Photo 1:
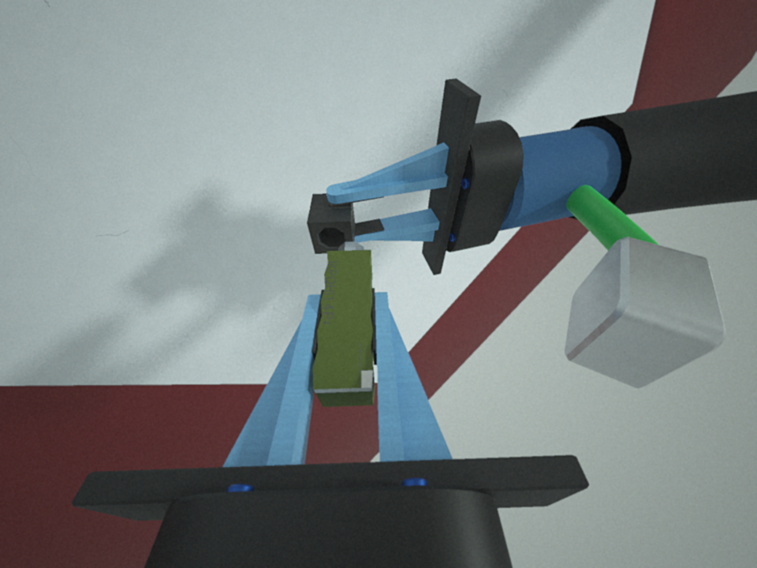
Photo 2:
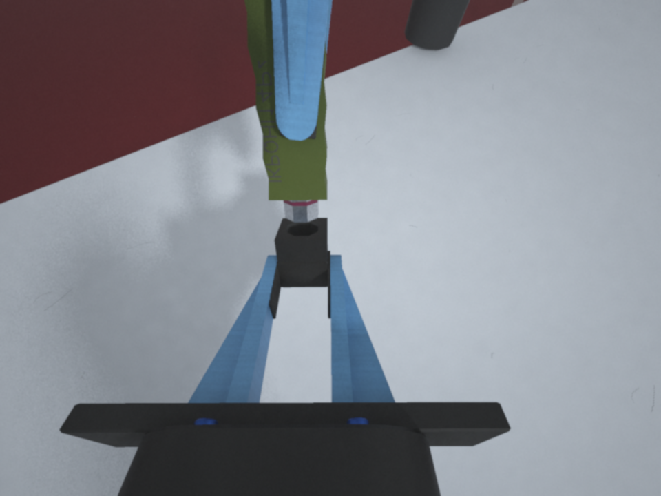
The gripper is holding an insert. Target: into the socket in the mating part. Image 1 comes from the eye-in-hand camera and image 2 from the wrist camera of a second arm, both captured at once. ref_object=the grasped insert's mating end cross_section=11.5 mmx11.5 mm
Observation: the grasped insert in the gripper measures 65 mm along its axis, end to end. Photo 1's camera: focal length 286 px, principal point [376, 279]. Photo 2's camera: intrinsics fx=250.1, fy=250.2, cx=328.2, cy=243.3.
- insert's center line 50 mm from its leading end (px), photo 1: [347, 352]
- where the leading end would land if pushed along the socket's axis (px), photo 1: [352, 235]
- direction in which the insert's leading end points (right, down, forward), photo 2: [0.01, 0.86, 0.51]
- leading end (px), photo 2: [302, 215]
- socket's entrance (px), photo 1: [331, 238]

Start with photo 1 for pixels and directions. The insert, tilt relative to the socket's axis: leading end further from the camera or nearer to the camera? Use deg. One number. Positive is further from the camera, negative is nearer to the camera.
0
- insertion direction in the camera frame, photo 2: [0.01, 0.86, 0.51]
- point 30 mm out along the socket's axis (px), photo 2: [297, 151]
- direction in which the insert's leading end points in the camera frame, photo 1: [-0.03, -0.76, 0.64]
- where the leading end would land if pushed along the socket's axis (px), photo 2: [303, 239]
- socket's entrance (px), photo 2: [303, 227]

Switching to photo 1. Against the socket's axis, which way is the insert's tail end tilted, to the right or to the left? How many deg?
0°
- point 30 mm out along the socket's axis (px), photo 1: [326, 287]
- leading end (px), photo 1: [351, 250]

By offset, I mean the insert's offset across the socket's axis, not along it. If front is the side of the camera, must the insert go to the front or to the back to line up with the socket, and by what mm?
To the back, 3 mm.

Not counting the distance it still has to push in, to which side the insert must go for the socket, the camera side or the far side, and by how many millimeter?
To the far side, 3 mm.
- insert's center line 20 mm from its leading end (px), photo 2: [298, 157]

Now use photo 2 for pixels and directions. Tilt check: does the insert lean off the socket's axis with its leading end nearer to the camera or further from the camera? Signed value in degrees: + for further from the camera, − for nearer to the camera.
0
